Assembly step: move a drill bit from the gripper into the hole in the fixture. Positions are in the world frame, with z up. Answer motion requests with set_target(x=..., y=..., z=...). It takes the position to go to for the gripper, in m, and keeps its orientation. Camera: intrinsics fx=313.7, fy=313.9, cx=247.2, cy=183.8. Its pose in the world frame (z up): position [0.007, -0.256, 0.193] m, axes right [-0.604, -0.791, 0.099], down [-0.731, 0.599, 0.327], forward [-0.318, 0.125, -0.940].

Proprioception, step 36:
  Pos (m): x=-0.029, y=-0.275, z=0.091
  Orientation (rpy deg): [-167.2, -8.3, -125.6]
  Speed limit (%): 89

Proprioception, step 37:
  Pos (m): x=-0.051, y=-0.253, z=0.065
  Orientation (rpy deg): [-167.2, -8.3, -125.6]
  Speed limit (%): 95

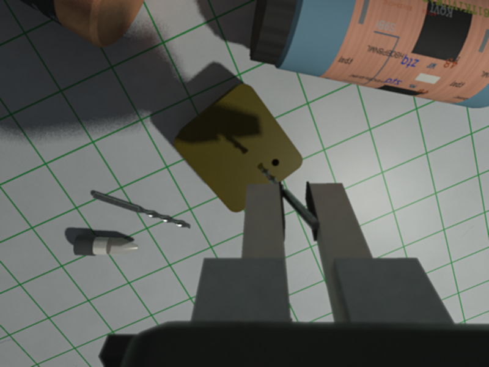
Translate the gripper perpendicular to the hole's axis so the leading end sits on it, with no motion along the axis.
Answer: set_target(x=-0.059, y=-0.260, z=0.065)

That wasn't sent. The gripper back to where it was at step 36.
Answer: set_target(x=-0.029, y=-0.275, z=0.091)
